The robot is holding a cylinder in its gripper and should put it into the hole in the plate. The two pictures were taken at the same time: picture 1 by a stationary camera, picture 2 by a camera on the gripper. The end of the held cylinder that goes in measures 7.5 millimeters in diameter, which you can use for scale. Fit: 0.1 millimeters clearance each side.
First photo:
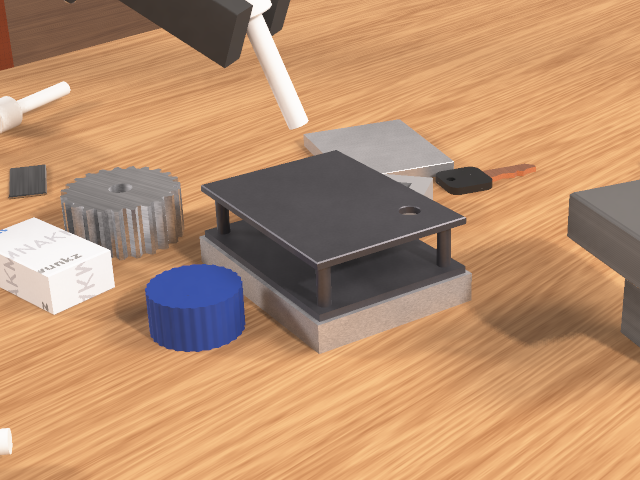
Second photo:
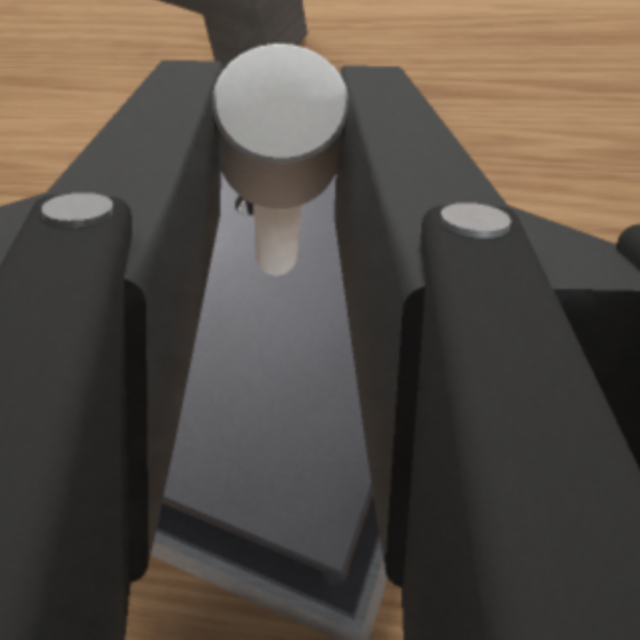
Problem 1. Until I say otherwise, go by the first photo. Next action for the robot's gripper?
Swing the cylinder's tail end 20.7° right and 2.9° toward the camera, pivoting on its leading end. Shift the cylinder 38 mm right and 12 mm toward the camera. Then slide it straight in.
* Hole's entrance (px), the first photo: (409, 210)
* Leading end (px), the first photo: (298, 124)
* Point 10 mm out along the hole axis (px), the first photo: (409, 184)
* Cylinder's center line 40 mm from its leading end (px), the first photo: (252, 20)
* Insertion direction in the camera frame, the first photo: [0.04, 0.90, 0.42]
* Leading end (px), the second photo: (276, 254)
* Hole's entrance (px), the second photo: (251, 202)
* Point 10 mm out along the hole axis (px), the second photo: (244, 174)
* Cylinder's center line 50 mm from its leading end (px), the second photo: (280, 126)
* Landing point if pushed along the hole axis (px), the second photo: (297, 343)
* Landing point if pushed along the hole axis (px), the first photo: (302, 199)
